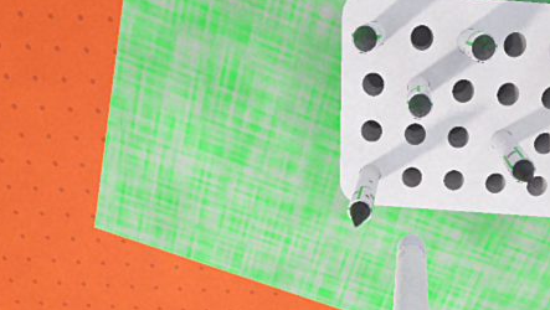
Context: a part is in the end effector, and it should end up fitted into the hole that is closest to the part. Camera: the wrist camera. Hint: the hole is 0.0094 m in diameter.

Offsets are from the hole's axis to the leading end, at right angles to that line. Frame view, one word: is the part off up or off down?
down
